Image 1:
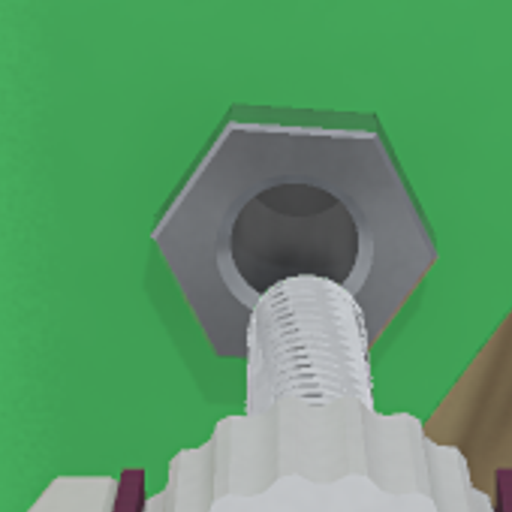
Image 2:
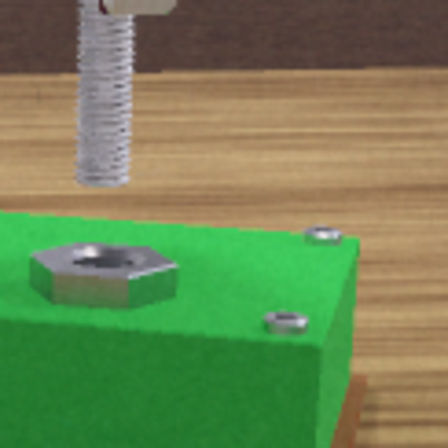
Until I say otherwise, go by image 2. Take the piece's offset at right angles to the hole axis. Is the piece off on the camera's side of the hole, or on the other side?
the camera's side
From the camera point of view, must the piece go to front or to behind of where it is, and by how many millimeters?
To behind, 1.4 mm
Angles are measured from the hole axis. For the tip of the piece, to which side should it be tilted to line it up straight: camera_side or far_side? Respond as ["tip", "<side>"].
["tip", "camera_side"]
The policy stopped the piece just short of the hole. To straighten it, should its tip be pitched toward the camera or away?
Its tip should be pitched toward the camera.
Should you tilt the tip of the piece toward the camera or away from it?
toward
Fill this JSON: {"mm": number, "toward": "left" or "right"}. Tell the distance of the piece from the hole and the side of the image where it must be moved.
{"mm": 0.7, "toward": "right"}
